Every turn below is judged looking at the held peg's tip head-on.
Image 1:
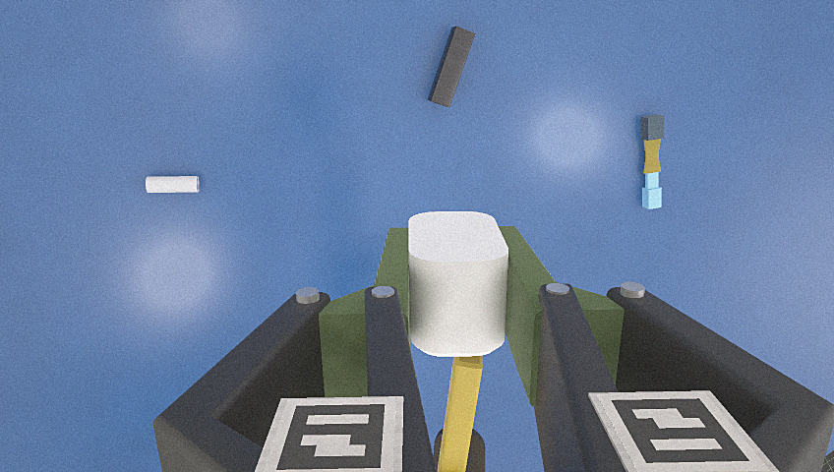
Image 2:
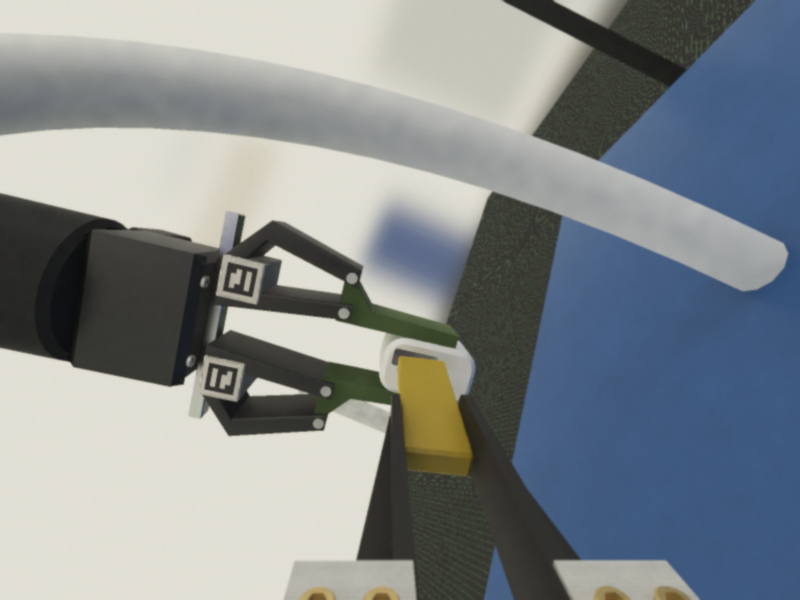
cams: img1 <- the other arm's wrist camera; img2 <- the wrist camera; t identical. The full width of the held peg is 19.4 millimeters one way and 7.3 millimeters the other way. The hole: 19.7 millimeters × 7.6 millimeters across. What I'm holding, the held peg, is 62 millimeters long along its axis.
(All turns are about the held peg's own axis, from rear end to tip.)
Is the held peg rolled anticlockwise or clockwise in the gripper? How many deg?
5.8 degrees anticlockwise
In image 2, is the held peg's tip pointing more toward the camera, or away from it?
Away
